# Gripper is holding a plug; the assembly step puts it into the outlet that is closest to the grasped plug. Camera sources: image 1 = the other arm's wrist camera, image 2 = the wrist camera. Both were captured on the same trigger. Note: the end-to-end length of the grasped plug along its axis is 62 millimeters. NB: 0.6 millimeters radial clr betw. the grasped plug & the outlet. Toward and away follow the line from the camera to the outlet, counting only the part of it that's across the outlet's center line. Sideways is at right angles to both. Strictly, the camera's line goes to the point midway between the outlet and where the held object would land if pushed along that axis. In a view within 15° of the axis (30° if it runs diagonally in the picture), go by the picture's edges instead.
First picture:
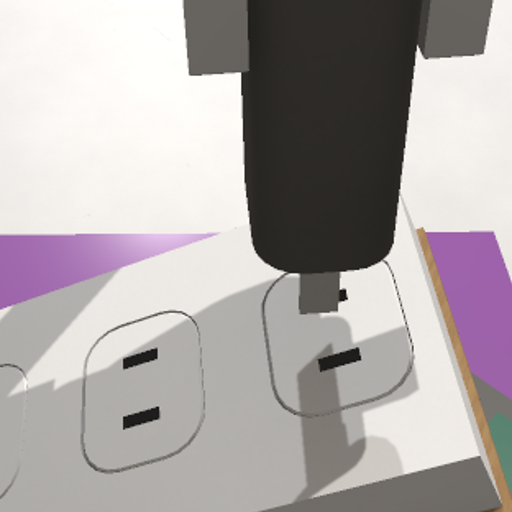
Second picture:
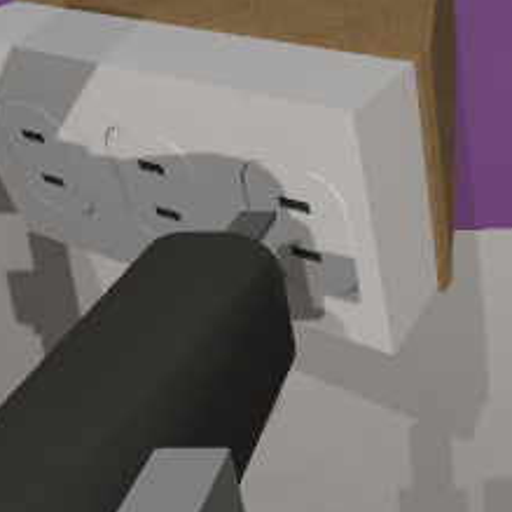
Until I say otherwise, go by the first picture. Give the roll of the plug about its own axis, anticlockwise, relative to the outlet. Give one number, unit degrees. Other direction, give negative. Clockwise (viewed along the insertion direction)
0.0
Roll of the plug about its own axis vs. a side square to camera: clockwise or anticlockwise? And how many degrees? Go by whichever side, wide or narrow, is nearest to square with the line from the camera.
anticlockwise, 9.3°
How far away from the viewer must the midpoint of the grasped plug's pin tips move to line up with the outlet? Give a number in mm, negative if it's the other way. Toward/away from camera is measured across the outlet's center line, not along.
-4
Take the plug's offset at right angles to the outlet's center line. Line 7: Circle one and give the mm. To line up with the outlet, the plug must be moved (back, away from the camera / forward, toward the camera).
Forward, toward the camera, 4 mm
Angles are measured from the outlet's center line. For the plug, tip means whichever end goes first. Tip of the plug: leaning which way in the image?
Left
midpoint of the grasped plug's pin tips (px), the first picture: x=313, y=283
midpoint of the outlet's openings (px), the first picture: x=333, y=328
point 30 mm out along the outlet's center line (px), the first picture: x=273, y=228
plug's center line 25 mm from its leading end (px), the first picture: x=317, y=169
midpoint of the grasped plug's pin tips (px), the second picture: x=264, y=242
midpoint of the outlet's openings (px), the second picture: x=300, y=230
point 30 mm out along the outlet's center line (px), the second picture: x=176, y=350
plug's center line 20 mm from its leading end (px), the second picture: x=214, y=322
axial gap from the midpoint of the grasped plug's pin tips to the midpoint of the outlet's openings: 9 mm
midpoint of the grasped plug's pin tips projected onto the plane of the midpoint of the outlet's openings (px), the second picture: x=295, y=214
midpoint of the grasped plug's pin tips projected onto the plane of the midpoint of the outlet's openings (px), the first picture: x=328, y=310
